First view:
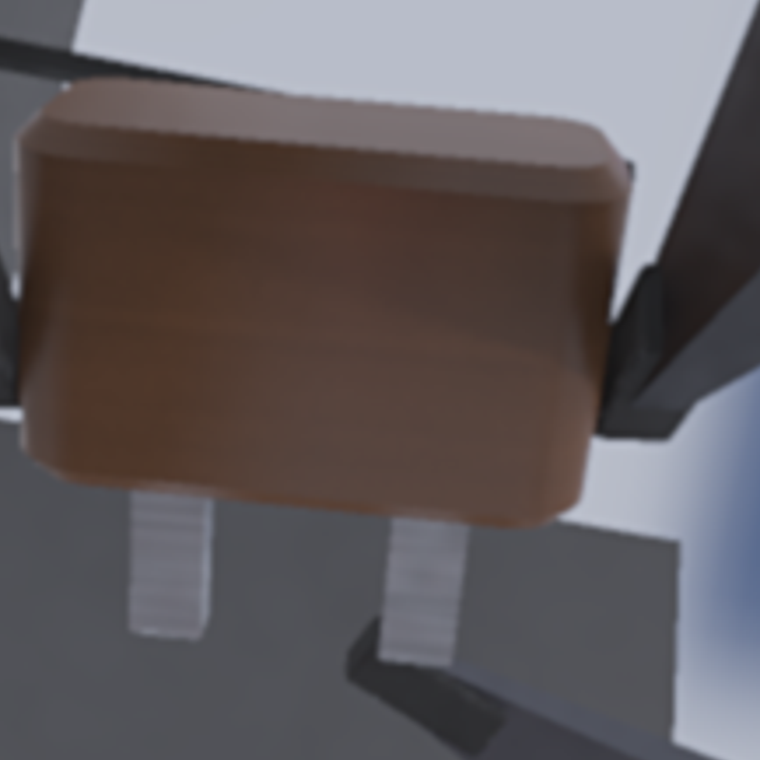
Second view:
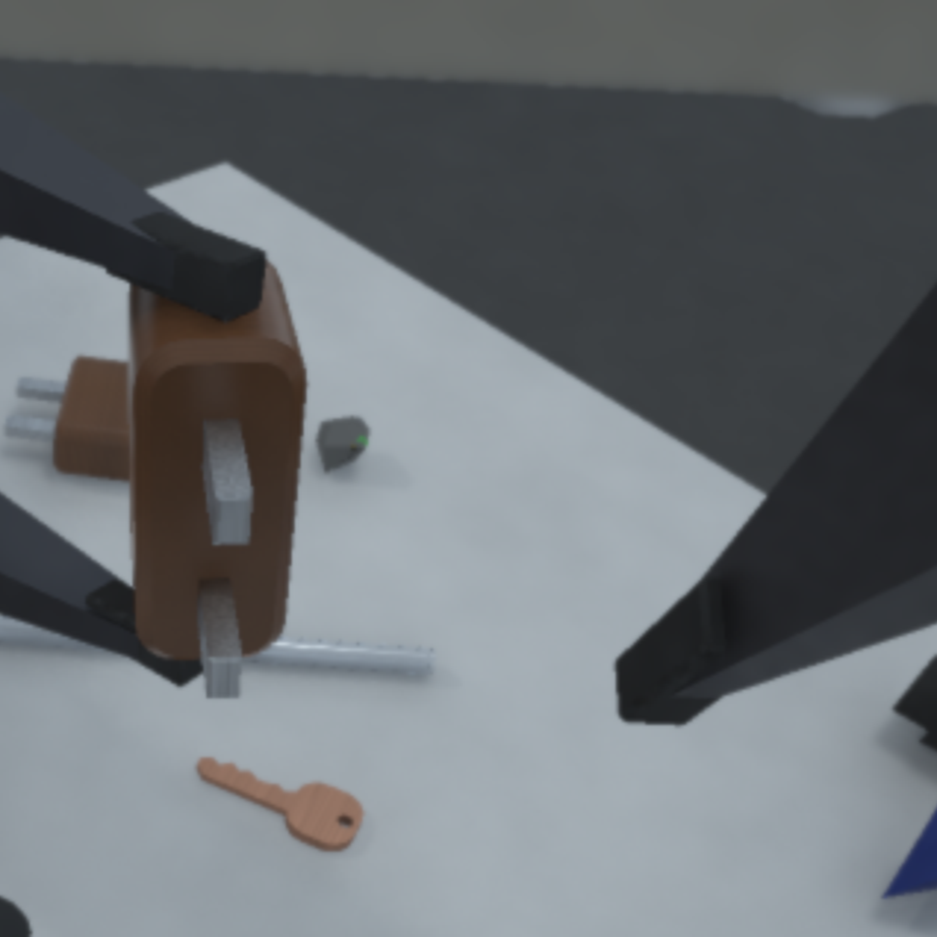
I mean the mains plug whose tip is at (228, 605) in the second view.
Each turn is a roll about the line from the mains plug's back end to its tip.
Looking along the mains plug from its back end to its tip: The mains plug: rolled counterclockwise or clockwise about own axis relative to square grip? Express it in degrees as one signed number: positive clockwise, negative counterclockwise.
4.6

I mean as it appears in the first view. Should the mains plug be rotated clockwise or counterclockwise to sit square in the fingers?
Counterclockwise

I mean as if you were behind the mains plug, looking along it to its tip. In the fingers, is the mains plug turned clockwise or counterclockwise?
Clockwise

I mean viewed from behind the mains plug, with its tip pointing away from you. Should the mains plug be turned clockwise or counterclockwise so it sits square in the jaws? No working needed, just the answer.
Counterclockwise
